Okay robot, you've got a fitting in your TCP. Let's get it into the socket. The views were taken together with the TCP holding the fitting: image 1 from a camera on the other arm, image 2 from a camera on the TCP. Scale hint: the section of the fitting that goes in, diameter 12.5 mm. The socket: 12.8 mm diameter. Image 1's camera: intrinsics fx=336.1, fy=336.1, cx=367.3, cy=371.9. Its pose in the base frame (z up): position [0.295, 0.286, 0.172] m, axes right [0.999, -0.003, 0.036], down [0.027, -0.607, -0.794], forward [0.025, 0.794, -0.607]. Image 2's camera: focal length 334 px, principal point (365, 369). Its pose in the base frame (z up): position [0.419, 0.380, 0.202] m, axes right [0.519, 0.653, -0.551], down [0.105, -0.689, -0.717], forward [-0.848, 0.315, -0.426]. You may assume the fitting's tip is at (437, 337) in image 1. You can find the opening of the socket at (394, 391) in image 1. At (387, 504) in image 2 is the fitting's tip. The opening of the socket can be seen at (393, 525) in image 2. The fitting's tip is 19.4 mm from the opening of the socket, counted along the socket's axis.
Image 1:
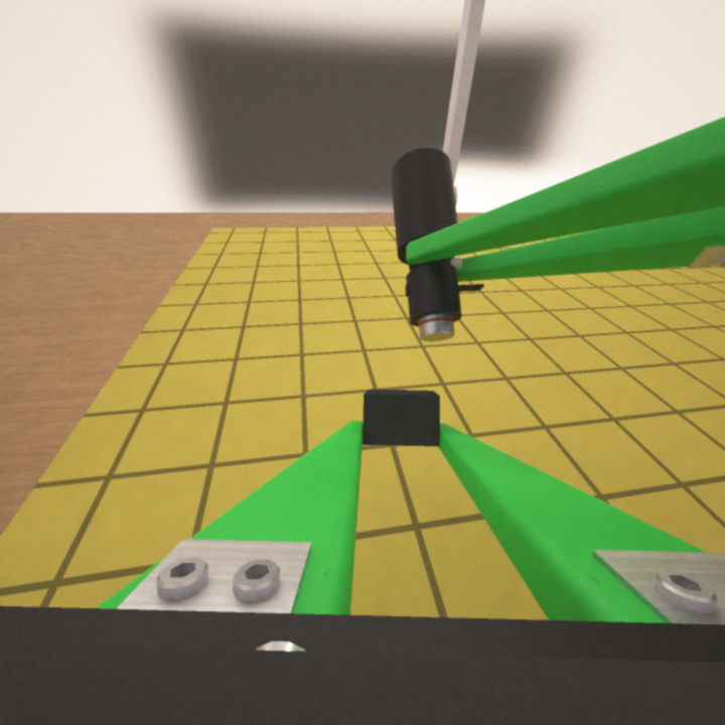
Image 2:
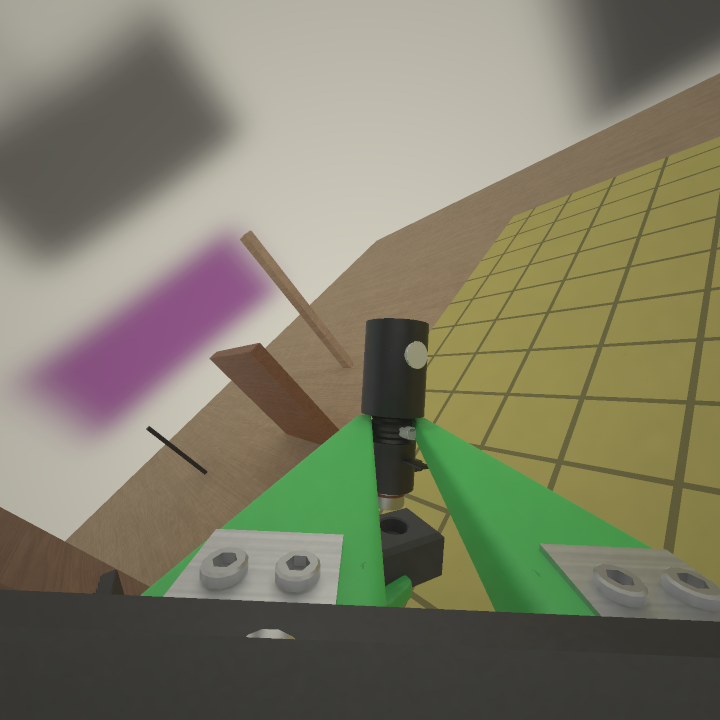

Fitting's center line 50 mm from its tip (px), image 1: (424, 212)
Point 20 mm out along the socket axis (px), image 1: (394, 342)
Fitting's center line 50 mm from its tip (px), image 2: (394, 370)
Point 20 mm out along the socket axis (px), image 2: (396, 481)
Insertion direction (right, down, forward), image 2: [-0.05, 0.99, 0.09]
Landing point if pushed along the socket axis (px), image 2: (384, 553)
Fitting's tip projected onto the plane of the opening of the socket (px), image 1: (437, 391)
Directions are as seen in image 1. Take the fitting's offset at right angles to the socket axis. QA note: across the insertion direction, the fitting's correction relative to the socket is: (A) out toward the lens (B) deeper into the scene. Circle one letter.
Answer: B
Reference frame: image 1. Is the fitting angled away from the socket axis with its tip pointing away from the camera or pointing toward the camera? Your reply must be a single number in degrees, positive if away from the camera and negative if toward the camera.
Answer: -3
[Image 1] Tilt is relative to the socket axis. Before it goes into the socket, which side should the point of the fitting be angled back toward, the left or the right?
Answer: It should be angled back toward the left.
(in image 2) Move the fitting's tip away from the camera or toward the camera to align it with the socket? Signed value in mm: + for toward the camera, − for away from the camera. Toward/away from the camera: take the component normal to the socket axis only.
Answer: -19.7
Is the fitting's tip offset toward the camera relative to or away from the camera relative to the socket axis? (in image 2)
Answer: Toward
